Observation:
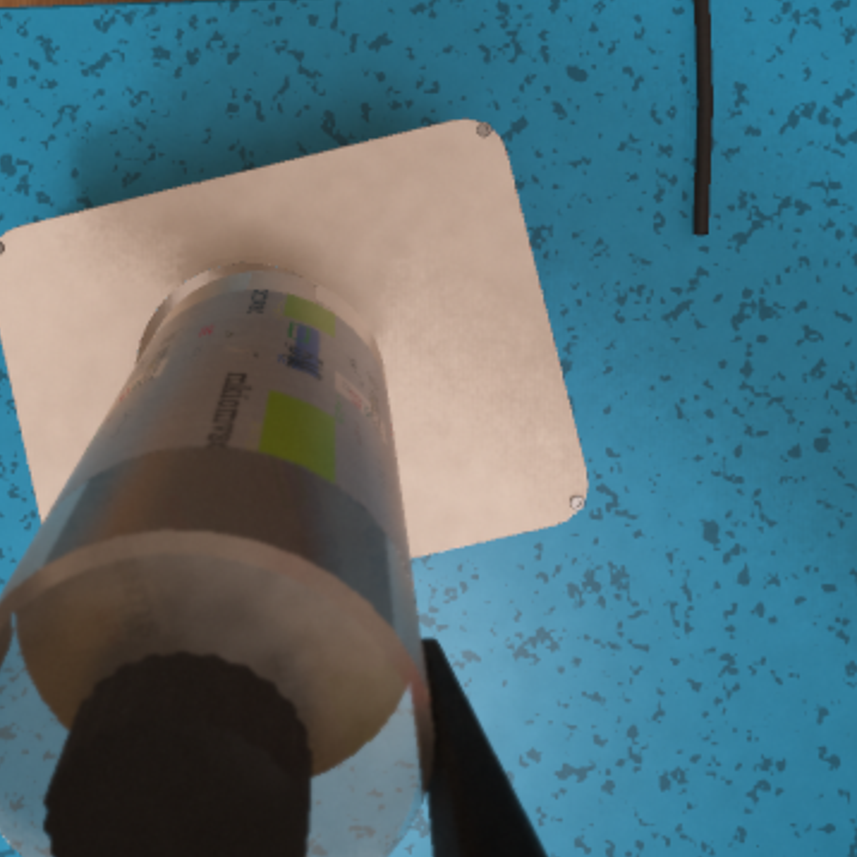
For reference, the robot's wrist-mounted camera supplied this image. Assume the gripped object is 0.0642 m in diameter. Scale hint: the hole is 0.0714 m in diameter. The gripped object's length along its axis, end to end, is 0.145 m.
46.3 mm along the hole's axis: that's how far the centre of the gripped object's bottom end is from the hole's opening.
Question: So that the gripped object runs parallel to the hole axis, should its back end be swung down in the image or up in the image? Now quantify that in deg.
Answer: 19° up
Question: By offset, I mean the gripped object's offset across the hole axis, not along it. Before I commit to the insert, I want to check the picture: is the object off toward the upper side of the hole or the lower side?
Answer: It's off toward the lower side in the picture.
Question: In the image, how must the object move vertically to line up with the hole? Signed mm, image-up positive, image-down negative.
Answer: +2.0 mm
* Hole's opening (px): [246, 374]
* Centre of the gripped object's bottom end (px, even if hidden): [264, 386]
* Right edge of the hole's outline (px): [359, 375]
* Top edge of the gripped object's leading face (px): [261, 276]
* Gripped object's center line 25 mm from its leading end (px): [257, 423]
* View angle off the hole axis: 6°
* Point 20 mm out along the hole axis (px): [239, 376]
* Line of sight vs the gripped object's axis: 22°
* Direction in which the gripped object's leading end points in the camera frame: [0.04, -0.29, 0.95]
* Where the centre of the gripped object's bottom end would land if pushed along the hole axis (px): [276, 381]
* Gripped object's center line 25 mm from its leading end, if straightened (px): [256, 389]
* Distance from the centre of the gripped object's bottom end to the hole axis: 9.6 mm
